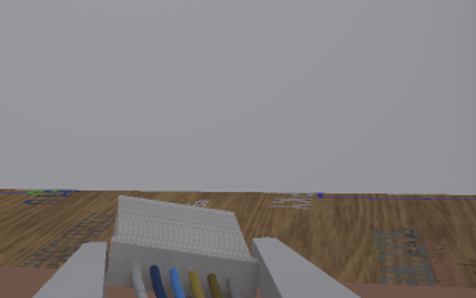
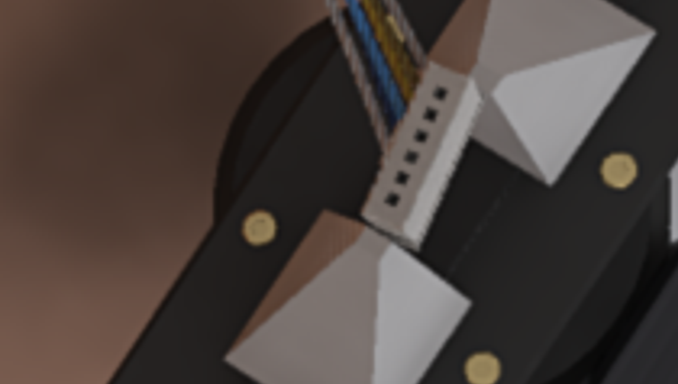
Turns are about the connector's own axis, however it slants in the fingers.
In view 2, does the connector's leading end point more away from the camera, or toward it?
toward
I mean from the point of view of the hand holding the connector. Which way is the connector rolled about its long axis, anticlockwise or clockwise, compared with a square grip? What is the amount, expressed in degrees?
10° clockwise
